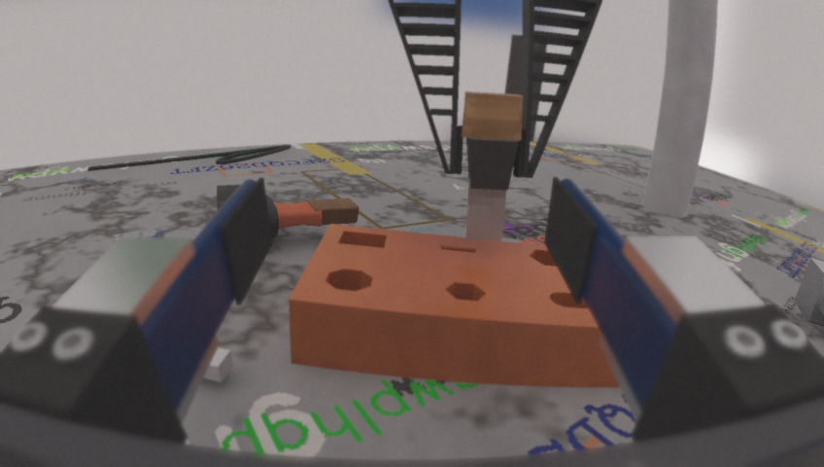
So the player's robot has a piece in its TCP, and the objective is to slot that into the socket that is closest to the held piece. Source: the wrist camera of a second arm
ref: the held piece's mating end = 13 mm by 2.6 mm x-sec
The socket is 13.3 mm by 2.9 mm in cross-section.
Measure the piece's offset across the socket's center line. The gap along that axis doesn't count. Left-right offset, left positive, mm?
-8.3 mm

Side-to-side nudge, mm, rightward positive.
-8.3 mm

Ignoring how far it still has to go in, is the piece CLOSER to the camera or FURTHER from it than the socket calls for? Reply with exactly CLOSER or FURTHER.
CLOSER

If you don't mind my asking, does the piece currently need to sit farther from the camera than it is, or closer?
farther

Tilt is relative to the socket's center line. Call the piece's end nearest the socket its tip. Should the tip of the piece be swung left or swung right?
It should be swung left.
